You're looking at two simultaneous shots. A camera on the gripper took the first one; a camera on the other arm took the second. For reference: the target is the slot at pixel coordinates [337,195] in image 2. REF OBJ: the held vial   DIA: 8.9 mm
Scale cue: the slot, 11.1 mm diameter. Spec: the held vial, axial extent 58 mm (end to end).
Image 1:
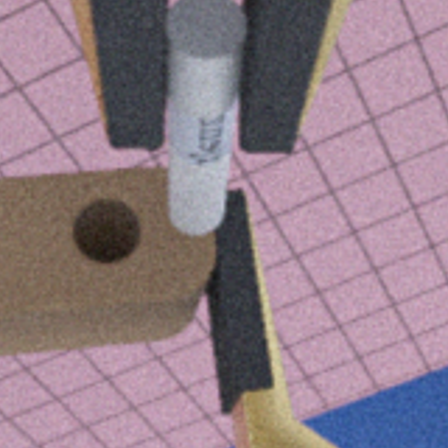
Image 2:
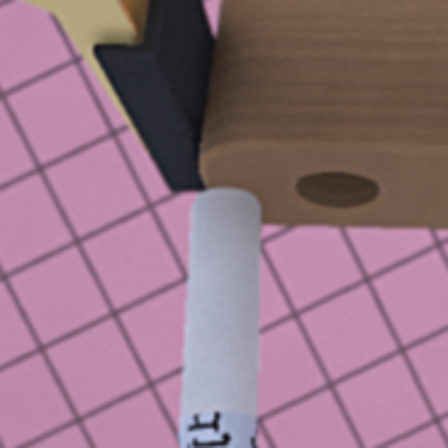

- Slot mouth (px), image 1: (107, 228)
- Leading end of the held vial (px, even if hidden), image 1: (195, 210)
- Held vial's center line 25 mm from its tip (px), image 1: (199, 147)
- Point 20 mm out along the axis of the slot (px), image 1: (108, 181)
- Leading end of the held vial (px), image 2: (227, 201)
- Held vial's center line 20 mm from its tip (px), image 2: (222, 347)
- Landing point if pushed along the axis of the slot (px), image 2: (227, 198)
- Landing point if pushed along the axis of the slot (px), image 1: (195, 211)
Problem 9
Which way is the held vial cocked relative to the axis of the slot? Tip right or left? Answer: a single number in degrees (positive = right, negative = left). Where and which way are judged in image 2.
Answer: -4
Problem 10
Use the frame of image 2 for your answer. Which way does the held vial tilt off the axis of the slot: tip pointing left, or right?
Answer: Left
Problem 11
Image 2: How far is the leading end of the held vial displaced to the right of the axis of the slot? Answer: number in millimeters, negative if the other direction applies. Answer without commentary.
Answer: -14.1
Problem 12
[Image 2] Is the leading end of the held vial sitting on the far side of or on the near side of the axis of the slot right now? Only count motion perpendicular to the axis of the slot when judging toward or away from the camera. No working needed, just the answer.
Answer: Far side
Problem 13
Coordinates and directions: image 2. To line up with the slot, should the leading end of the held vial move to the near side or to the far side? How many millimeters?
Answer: Near side, 3.7 mm
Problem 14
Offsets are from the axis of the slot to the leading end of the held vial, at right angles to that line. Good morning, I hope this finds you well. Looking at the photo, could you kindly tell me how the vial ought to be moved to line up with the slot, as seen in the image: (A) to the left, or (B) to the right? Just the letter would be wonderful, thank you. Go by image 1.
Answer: A
